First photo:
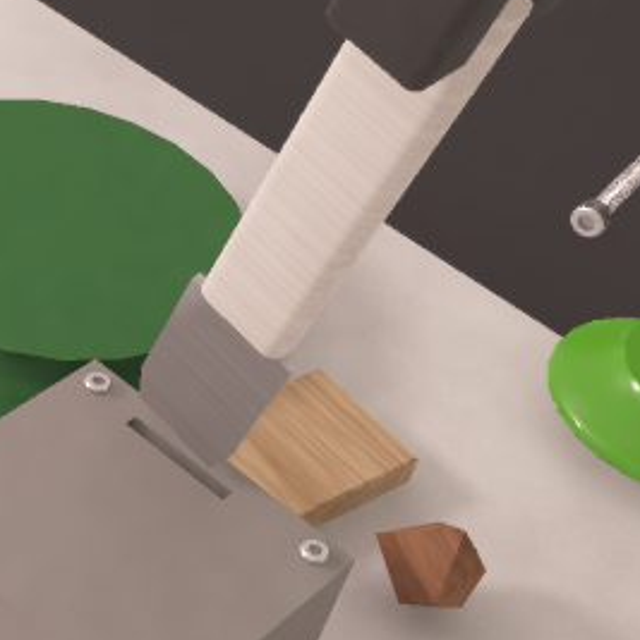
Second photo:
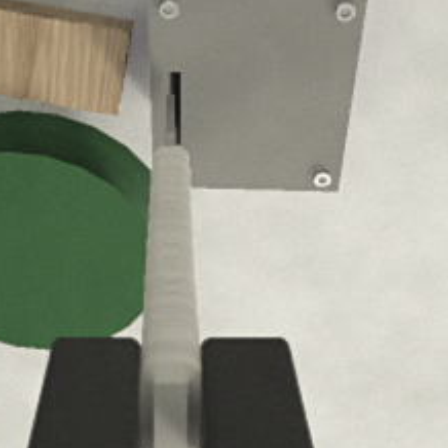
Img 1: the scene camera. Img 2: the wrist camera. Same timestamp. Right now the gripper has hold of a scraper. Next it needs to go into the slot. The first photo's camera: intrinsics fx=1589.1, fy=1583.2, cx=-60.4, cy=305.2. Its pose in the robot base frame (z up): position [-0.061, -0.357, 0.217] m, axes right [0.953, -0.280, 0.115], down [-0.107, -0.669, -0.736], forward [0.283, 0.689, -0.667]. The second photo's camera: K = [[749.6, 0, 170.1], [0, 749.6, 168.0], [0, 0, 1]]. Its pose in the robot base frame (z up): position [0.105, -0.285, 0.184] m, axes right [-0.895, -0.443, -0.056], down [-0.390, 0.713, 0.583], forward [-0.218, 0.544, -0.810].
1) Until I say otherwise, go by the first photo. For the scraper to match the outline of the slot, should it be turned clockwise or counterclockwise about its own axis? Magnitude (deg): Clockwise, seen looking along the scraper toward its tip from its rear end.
0.2° counterclockwise
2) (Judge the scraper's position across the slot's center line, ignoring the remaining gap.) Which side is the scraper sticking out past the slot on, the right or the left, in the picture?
left
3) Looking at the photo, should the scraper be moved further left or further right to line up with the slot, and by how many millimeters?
Further right, 2.0 mm
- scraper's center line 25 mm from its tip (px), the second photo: (170,160)
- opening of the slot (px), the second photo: (175,109)
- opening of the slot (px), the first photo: (178,457)
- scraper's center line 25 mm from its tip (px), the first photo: (222,357)
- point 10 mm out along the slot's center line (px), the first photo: (189,421)
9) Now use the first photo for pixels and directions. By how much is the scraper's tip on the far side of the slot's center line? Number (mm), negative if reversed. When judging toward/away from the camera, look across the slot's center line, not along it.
2.3
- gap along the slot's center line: 4.3 mm
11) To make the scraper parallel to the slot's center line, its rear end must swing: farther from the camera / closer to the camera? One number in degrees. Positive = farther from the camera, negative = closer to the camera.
8.7
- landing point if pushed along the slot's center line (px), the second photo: (171,118)
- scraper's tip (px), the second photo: (170,126)
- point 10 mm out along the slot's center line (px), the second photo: (173,128)
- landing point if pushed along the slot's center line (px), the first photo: (170,445)
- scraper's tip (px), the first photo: (175,430)
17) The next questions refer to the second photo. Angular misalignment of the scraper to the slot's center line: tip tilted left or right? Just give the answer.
left
